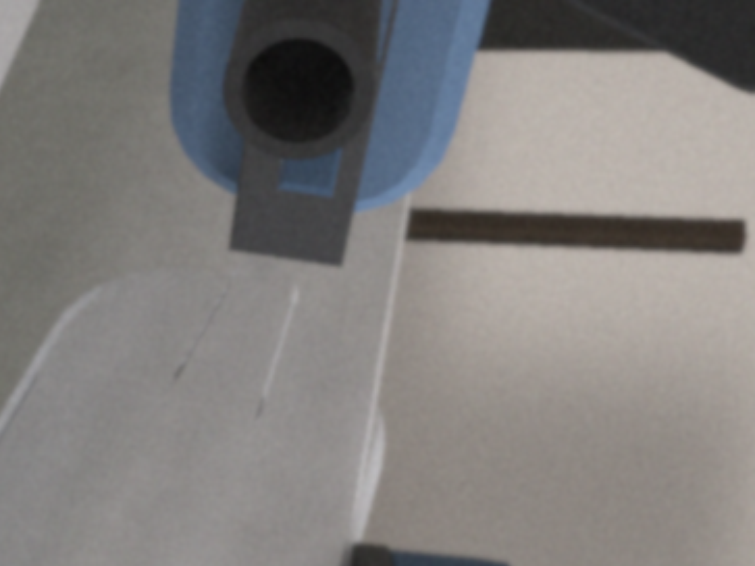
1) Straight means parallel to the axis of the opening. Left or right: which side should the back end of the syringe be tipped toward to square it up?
Right
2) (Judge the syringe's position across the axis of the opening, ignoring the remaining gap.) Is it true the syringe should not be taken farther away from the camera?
Yes
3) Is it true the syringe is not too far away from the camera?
No
